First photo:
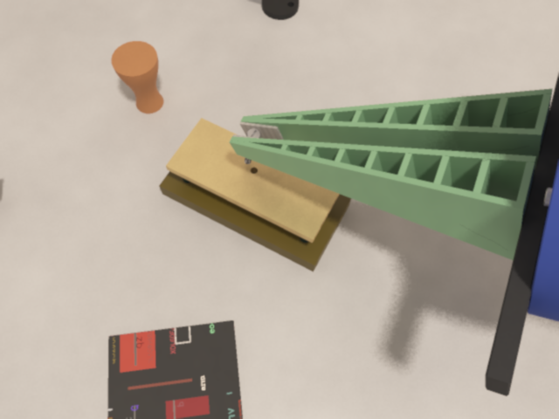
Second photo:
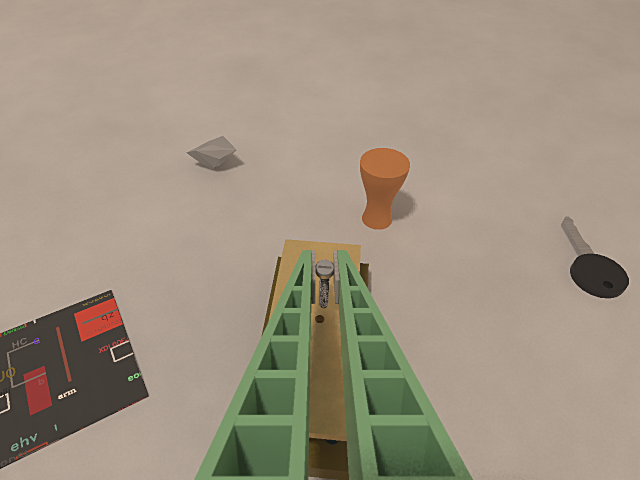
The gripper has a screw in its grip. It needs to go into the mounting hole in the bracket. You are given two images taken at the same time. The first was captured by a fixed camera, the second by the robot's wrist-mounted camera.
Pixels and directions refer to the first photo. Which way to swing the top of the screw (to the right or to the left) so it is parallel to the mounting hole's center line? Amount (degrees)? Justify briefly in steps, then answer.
Leading end at [247, 161]
20 mm back along its center line: [252, 139]
If it were straight, that would be at [245, 136]
The difference has a component of 6.7 px to the right
At about 2.45 px/mm, that's 6.7 / 2.45 = 2.7 mm
Its top leans asin(2.7 / 20) = 8° that way, so its leading end points to the left
Final answer: 8° left
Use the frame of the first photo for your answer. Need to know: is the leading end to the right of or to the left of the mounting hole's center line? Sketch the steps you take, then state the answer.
Leading end at [247, 161], mounting hole at [254, 170]
Gap along the axis ≈ 3.2 mm
Pushed straight in, it lands at [247, 165]
Its miss has a component of 5.7 px to the left
Scale that way ≈ 2.23 px/mm
Offset = 5.7 / 2.23 = 2.6 mm
Final answer: left
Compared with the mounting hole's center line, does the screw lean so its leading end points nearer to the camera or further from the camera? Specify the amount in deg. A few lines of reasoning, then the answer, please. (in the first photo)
Leading end at [247, 161]
20 mm back along its center line: [252, 139]
If it were straight, that would be at [245, 136]
The difference has a component of 3.4 px nearer to the camera
At about 2.06 px/mm, that's 3.4 / 2.06 = 1.7 mm
Its top leans asin(1.7 / 20) = 5° that way, so its leading end points further from the camera
Final answer: 5° further
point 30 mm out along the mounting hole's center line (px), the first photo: [251, 132]
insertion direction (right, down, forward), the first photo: [-0.01, 0.43, 0.90]
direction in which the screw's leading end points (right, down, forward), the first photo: [-0.16, 0.36, 0.92]
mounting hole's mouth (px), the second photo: [319, 319]
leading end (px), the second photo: [323, 304]
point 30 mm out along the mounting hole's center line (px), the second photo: [320, 261]
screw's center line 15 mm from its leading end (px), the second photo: [324, 283]
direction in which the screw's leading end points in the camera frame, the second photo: [0.00, 0.56, 0.83]
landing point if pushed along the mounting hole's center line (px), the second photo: [323, 310]
